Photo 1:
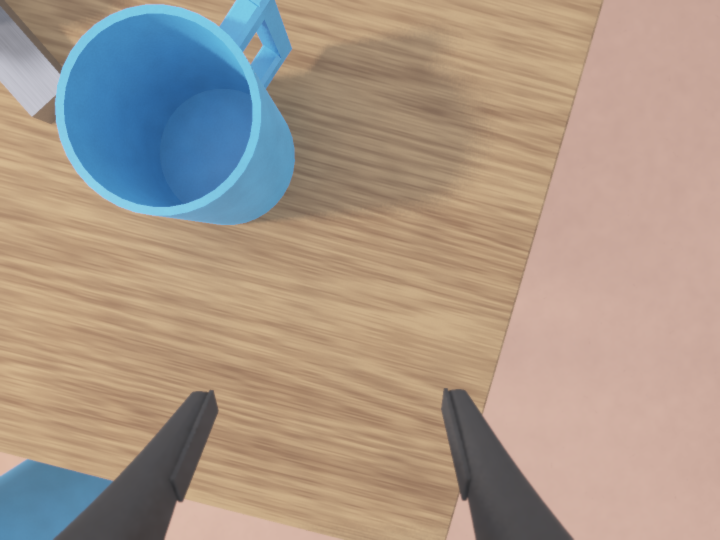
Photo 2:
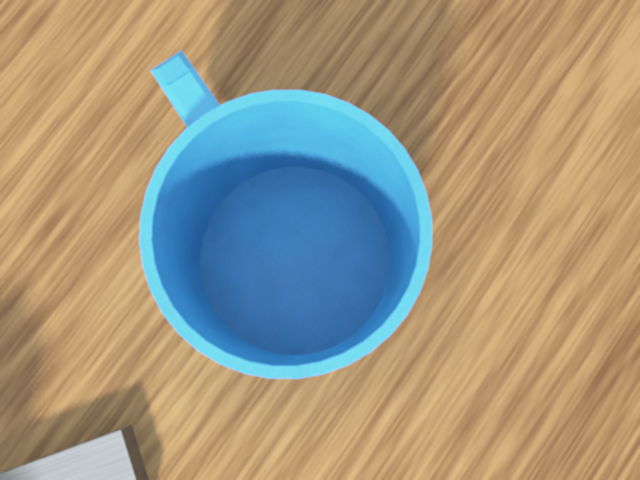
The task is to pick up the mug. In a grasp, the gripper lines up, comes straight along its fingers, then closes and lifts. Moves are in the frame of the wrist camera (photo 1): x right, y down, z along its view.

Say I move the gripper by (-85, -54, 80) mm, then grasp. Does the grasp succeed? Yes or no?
No

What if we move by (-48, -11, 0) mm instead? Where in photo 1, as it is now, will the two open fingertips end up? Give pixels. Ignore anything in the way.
(53, 362) and (278, 360)

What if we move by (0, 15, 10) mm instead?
(228, 436) and (435, 434)
